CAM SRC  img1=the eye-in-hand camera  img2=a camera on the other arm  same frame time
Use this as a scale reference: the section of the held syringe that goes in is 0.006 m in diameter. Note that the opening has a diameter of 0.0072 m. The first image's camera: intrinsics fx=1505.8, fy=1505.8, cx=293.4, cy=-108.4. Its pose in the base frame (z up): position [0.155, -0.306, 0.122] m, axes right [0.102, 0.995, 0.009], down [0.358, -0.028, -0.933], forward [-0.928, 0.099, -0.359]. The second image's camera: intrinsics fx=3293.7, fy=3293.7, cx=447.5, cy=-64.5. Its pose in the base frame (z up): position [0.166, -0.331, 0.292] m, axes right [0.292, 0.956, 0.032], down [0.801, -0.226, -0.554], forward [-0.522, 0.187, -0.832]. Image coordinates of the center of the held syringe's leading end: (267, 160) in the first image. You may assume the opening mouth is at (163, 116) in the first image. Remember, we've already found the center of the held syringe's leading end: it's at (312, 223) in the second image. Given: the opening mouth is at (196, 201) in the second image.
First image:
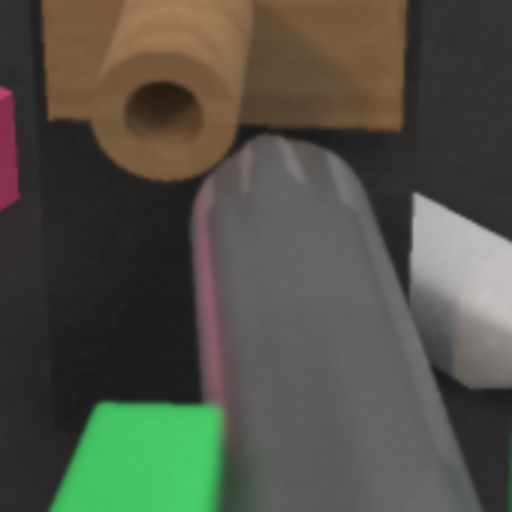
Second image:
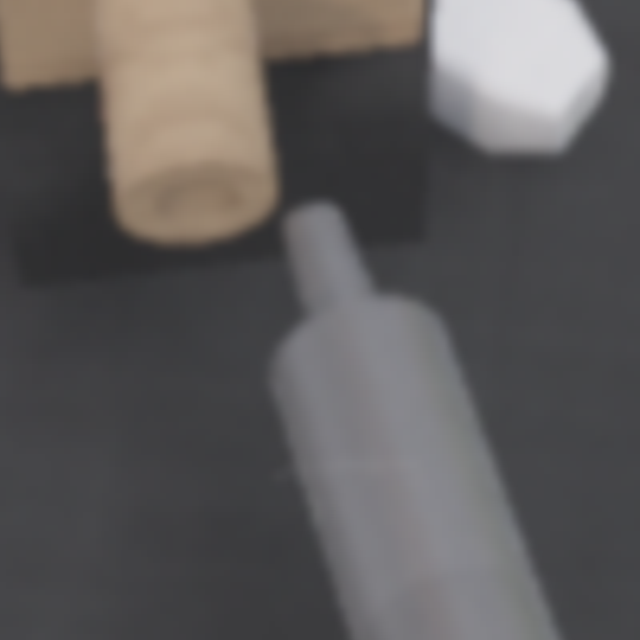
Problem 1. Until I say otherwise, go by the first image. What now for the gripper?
Tilt the held syringe's back end 6° to the left and 11° further from the camera, pivoting on its leading end. Move the held syringe 9.7 mm to the left and 1.6 mm nearer to the camera. Then guide it straight in.
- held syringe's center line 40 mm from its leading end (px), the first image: (318, 397)
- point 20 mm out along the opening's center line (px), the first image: (130, 247)
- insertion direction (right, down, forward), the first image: [0.04, -0.36, 0.93]
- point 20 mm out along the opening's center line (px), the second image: (224, 423)
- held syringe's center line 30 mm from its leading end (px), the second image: (413, 519)
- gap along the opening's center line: 1.6 mm
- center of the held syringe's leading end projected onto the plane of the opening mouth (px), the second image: (309, 207)
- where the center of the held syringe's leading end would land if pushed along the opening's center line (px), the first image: (268, 151)

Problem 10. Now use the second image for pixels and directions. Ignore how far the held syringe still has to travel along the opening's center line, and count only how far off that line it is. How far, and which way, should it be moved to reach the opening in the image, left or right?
9.1 mm left

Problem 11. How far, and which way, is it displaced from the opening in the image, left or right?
9.1 mm right
